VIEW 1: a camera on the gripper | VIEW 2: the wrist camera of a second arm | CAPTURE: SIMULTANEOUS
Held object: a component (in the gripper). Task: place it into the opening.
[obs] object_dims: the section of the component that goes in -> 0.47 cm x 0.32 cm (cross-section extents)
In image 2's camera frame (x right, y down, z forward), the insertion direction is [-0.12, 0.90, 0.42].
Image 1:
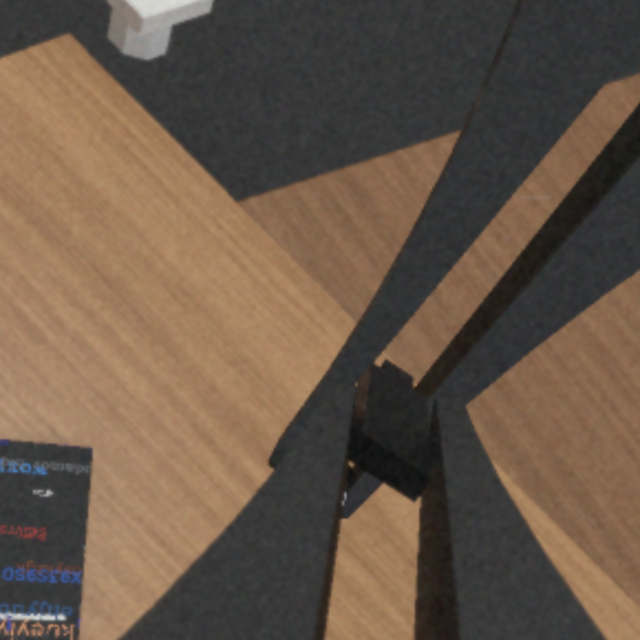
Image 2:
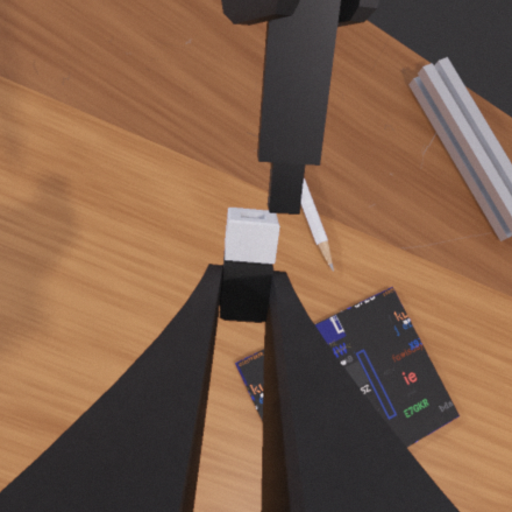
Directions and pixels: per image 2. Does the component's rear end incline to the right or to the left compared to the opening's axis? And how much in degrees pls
Left, 2°

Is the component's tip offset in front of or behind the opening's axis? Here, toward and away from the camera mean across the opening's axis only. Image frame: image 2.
In front

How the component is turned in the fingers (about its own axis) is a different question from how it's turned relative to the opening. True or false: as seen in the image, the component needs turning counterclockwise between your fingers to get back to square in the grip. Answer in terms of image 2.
True

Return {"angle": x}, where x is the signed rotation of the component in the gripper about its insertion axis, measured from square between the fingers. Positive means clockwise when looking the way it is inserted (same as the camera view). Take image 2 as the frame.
{"angle": 27}

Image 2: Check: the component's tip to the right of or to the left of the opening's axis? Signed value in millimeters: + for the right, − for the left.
5

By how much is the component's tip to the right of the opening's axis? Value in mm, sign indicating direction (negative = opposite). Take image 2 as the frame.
5

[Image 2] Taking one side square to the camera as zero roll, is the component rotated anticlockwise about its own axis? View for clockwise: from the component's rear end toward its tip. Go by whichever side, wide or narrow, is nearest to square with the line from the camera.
Yes
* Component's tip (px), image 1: (393, 376)
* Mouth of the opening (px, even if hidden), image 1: (298, 515)
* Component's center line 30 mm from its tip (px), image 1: (390, 440)
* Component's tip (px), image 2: (283, 210)
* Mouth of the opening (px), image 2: (253, 215)
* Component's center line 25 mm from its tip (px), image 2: (300, 32)
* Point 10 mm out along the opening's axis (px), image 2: (258, 168)
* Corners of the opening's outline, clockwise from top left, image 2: (240, 211), (265, 213), (266, 219), (241, 217)
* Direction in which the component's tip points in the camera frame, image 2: [-0.08, 0.90, 0.43]
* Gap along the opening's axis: 11 mm
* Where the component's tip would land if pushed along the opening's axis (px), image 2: (274, 277)
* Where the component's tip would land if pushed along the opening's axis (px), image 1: (396, 359)

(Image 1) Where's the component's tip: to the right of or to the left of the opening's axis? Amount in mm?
Right, 8 mm
